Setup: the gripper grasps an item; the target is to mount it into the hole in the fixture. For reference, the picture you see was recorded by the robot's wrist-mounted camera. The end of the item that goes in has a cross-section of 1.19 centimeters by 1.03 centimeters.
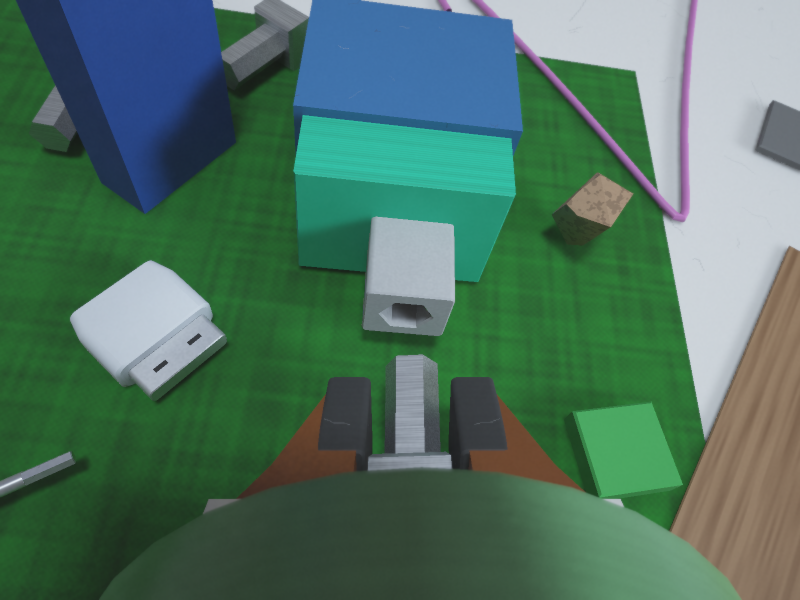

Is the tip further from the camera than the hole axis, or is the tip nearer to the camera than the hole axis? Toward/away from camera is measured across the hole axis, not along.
nearer
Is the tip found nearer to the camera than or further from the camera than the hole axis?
nearer
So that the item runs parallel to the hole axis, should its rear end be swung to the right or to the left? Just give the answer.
left
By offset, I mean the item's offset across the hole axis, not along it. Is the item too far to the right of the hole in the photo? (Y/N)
Y
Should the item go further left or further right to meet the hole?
left
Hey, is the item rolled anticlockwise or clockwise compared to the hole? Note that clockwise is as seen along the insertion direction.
anticlockwise
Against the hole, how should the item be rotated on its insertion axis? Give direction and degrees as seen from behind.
Clockwise 13°
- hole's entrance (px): (406, 316)
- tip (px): (411, 364)
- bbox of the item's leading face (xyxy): [386, 354, 436, 374]
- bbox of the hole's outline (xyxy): [382, 304, 430, 327]
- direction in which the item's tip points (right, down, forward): [0.00, -0.86, 0.51]
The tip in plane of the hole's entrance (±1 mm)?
no
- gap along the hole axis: 13.4 mm
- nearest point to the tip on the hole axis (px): (404, 366)
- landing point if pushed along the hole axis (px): (412, 313)
